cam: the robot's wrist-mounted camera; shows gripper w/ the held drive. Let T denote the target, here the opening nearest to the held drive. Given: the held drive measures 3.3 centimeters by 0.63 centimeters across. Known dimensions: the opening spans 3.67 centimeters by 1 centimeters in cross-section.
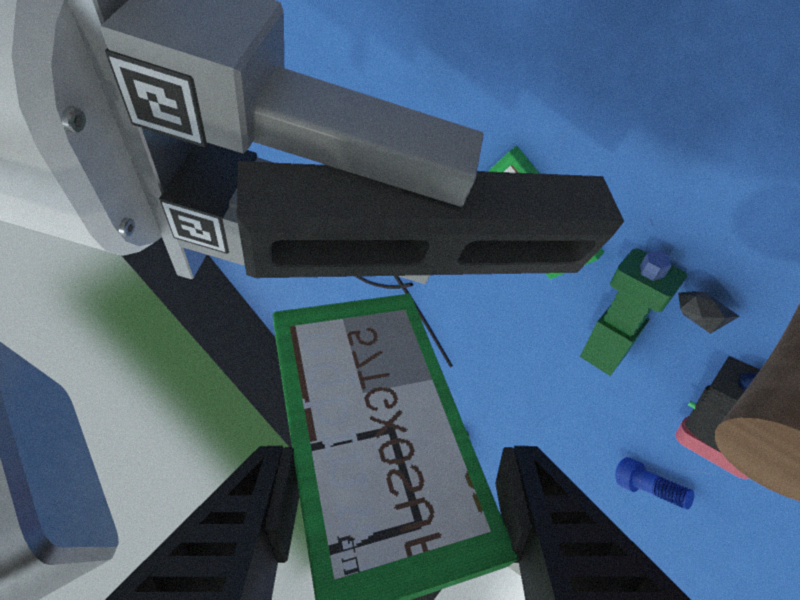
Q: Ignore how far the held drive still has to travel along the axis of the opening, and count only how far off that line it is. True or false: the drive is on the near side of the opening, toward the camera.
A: False
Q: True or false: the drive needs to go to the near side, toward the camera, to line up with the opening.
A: True
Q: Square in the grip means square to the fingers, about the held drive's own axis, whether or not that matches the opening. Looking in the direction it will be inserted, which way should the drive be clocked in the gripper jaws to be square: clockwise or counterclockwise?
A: Counterclockwise
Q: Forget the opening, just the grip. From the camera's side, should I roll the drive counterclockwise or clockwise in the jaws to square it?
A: counterclockwise
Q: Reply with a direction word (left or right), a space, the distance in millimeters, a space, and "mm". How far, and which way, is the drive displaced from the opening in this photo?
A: left 3 mm
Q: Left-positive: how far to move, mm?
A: -3 mm
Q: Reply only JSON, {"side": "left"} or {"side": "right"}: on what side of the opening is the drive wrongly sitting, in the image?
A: {"side": "left"}
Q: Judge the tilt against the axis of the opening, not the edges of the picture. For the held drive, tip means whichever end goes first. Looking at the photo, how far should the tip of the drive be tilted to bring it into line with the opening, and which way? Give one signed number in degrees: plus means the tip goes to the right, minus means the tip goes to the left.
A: 8°
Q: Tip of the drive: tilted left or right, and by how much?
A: Left by 8°
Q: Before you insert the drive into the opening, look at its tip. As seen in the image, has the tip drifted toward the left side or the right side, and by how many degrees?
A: The left side, 8 degrees
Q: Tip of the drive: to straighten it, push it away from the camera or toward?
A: Toward
